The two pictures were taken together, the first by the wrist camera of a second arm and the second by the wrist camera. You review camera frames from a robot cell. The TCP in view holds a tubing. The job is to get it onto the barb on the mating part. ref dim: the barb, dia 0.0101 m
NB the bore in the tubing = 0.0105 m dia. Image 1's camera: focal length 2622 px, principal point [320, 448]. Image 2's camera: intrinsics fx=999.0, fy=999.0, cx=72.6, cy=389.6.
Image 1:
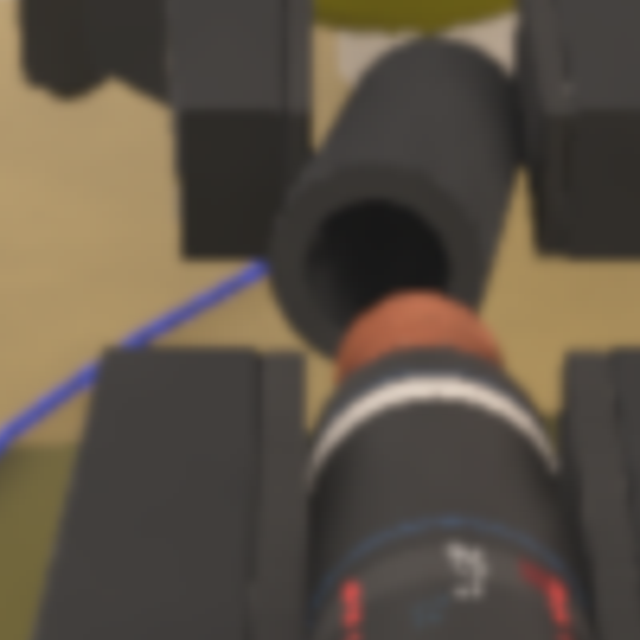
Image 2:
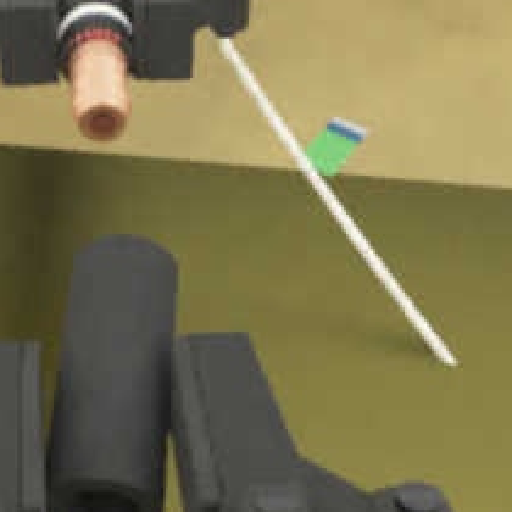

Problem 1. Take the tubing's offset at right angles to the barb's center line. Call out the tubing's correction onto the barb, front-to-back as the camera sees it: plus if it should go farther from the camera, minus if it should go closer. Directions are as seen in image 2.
-4.1 mm
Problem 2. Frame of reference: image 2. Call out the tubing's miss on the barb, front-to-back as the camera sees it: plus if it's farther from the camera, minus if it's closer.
+4.1 mm
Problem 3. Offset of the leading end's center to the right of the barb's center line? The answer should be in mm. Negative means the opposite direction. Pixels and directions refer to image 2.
1.5
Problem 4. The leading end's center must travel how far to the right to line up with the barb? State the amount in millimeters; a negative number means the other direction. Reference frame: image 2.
-1.5
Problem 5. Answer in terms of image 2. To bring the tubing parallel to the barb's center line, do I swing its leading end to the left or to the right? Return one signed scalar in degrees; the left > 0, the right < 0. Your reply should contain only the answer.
8
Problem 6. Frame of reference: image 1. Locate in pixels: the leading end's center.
[376, 270]
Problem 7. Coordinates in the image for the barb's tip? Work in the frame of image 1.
[417, 357]
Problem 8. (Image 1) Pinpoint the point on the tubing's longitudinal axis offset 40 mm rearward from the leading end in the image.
[434, 132]
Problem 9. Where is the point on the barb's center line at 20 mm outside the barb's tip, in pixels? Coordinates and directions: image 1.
[407, 256]
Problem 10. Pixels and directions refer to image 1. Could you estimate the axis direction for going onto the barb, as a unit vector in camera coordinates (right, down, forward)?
[0.00, 0.37, -0.93]
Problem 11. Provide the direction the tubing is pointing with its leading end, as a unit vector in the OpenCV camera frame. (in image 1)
[-0.14, 0.36, -0.92]
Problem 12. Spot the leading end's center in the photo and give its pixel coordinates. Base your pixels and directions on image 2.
[125, 270]
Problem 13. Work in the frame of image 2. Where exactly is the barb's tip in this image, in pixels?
[102, 123]
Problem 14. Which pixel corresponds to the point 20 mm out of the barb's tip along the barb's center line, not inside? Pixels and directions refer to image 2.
[109, 207]
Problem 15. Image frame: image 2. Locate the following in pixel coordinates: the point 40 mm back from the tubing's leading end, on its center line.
[102, 501]
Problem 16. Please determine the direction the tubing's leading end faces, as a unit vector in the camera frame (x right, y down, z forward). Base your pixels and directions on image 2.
[0.10, -0.81, 0.58]
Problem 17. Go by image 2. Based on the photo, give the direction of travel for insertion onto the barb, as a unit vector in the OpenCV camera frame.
[-0.04, -0.80, 0.59]
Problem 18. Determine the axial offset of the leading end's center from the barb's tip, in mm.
29.5 mm
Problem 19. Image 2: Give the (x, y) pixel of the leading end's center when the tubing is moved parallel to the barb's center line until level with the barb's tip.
[113, 142]
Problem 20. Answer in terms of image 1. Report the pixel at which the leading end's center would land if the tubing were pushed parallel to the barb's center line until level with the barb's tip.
[386, 419]
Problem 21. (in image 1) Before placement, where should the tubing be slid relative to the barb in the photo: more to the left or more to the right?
It should be slid more to the right.
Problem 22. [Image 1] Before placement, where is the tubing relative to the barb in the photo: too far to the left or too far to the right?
It's too far to the left.
